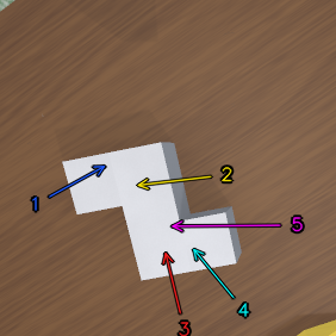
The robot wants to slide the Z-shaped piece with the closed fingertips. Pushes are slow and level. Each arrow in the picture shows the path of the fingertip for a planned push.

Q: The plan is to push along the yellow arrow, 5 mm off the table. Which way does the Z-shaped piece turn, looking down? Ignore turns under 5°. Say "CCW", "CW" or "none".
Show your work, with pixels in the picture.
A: The push goes from (210, 176) to (138, 185).
In the picture, it goes mostly left.
The center of mass is at (158, 210). Projected to the push's height, it's at (162, 208).
The push's line passes above the center of mass.
Pushing left, above the center of mass, turns it counterclockwise.
Answer: CCW
